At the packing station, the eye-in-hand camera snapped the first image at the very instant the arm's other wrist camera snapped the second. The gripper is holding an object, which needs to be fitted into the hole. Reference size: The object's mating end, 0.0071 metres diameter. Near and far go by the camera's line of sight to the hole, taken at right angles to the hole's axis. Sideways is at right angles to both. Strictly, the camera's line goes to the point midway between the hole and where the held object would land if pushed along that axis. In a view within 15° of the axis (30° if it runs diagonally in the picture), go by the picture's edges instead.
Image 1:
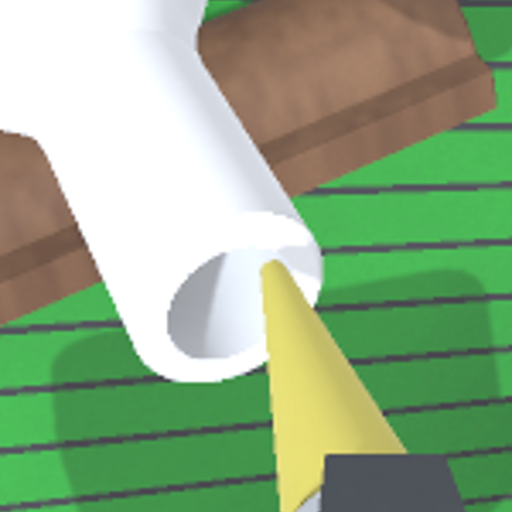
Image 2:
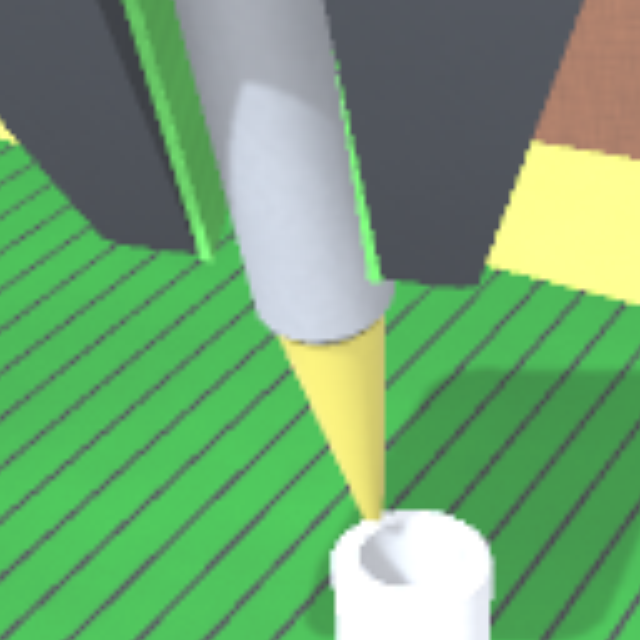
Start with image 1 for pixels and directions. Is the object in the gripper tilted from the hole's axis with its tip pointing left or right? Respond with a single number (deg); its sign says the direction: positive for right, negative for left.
8

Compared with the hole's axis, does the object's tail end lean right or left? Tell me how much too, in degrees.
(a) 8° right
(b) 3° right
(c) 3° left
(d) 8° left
d

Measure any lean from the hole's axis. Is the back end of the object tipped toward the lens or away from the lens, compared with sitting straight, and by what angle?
Toward the lens, 8°

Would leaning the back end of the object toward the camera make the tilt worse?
Yes
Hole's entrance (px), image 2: (411, 554)

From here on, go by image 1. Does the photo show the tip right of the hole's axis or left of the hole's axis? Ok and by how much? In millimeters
2.8 mm right

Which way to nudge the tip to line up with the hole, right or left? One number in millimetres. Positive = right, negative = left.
-2.8
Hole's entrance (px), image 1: (231, 304)
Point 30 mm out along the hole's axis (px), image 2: (395, 118)
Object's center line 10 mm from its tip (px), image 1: (319, 405)
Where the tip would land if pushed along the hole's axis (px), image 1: (261, 251)
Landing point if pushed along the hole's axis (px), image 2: (374, 534)

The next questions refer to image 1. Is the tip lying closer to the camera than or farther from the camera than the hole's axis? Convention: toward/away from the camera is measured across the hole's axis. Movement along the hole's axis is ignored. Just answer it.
Closer
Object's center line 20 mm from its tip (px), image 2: (320, 275)
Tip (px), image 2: (373, 516)
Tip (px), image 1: (273, 270)

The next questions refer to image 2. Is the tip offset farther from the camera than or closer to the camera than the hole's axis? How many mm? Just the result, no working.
2.4 mm farther
